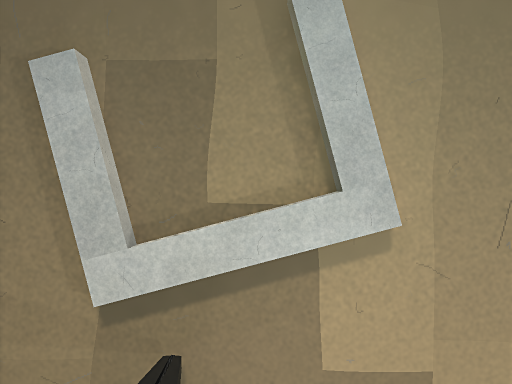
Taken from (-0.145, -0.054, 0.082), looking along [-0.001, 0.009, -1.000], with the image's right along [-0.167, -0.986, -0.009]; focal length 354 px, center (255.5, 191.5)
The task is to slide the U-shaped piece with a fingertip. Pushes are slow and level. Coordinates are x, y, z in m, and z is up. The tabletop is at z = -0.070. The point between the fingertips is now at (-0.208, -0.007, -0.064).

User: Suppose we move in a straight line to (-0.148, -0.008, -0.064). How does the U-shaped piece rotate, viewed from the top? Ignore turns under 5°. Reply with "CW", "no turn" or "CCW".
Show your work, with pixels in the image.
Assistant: The push goes from (173, 360) to (150, 216).
In the image, it goes mostly up.
The center of mass is at (223, 174).
The push's line passes left of the center of mass.
Pushing up, left of the center of mass, turns it clockwise.
Answer: CW
